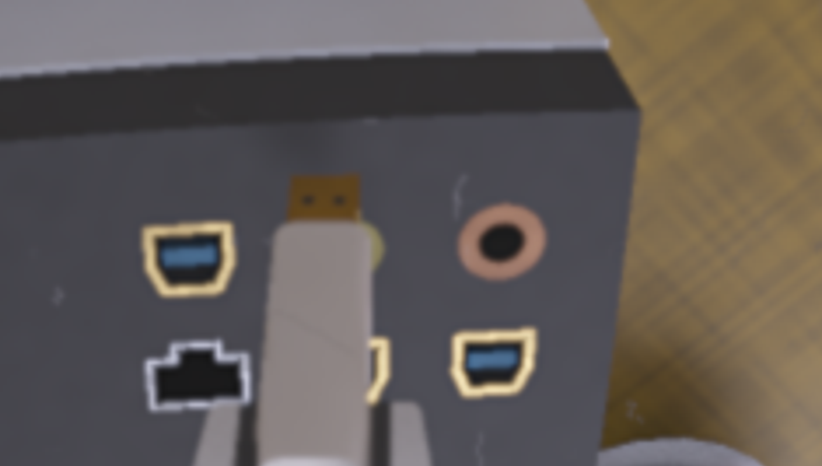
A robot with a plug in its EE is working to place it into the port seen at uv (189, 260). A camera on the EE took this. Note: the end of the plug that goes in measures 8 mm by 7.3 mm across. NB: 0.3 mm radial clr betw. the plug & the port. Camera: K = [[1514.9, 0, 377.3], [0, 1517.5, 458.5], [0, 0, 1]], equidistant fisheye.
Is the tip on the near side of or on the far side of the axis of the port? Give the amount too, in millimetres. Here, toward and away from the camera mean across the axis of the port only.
Near side, 9 mm
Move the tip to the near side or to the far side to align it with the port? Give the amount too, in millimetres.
Far side, 9 mm
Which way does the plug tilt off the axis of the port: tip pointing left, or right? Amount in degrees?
Right, 7°
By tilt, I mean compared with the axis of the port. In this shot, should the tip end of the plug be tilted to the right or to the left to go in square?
It should be tilted to the left.
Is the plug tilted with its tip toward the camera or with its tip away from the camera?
It's tilted 3° with its tip toward the camera.
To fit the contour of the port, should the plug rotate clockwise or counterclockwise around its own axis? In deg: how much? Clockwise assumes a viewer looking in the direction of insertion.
Clockwise, 1°
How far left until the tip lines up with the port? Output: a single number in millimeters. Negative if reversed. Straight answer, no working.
17
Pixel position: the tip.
[325, 199]
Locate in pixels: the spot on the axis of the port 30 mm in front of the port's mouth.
[195, 412]
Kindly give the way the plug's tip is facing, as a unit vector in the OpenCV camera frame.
[0.00, -0.69, 0.73]
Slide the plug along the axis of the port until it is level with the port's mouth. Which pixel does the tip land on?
[322, 181]
